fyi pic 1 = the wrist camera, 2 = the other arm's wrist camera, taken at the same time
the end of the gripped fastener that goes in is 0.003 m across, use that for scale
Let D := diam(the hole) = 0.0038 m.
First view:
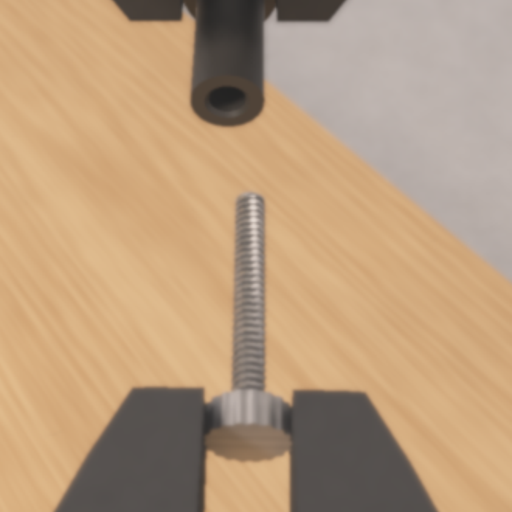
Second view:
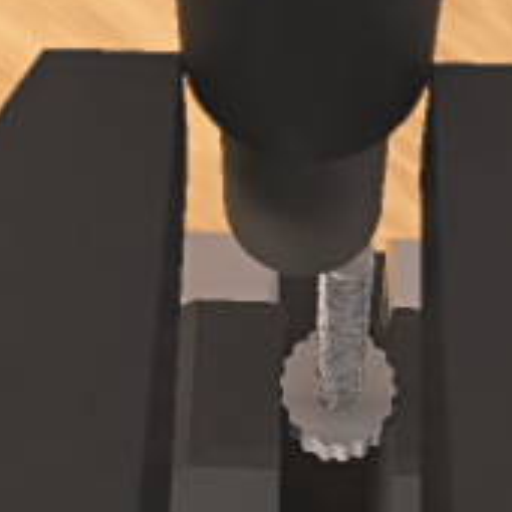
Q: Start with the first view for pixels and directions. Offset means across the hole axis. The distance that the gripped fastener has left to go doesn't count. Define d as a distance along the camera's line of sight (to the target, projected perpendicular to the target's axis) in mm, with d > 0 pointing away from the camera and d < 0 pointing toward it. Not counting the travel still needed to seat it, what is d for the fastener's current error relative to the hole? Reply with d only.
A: 1.8
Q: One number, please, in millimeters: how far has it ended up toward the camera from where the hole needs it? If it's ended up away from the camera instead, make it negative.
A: -1.8 mm
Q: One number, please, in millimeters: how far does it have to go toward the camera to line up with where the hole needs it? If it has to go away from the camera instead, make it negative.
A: +1.8 mm
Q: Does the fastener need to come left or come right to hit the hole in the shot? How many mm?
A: Left, 2.5 mm
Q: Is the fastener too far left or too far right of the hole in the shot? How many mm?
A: Right, 2.5 mm
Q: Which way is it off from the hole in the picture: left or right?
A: Right
